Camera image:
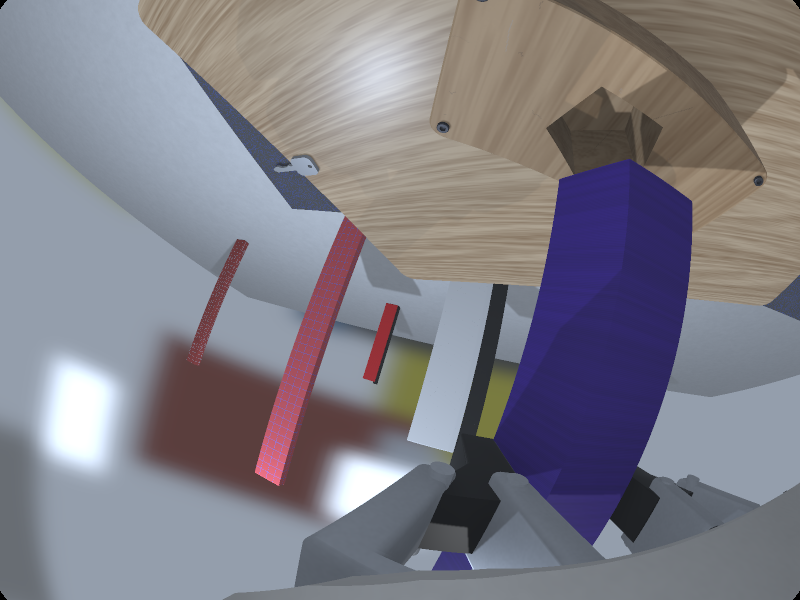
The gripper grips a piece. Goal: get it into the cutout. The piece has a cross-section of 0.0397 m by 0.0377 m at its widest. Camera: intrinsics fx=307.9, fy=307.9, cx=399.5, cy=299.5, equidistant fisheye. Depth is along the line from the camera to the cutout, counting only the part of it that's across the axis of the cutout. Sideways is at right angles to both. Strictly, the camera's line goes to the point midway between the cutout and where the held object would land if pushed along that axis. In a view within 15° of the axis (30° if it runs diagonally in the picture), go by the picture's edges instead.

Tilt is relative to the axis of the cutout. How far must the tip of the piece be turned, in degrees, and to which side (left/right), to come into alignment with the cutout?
11 degrees, left

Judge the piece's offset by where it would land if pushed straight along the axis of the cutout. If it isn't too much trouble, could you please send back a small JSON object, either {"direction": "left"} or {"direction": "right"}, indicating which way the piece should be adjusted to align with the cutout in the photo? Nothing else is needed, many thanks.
{"direction": "left"}

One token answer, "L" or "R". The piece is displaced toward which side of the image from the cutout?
R

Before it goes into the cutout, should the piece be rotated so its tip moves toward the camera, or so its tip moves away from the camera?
It should be rotated so its tip moves away from the camera.

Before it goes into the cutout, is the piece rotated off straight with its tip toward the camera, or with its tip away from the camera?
It's rotated with its tip toward the camera.

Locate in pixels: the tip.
(625, 198)

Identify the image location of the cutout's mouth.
(606, 141)

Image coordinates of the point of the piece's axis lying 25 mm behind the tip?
(615, 281)

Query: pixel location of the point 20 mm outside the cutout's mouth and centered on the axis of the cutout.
(614, 182)

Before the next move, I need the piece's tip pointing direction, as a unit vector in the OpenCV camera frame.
[0.27, -0.96, 0.00]

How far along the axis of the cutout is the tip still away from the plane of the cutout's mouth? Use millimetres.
25.1 mm

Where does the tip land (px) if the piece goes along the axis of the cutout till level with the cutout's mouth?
(614, 144)

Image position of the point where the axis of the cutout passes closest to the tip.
(616, 195)

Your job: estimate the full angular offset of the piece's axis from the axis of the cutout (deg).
18 degrees
